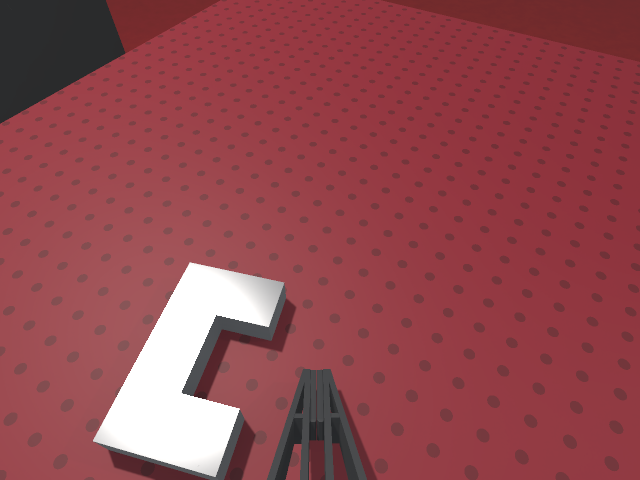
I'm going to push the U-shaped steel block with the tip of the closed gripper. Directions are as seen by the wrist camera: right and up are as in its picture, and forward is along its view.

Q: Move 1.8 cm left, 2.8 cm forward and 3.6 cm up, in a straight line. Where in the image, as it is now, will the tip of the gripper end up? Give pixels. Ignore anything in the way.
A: (276, 274)

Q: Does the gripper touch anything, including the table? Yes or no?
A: Yes
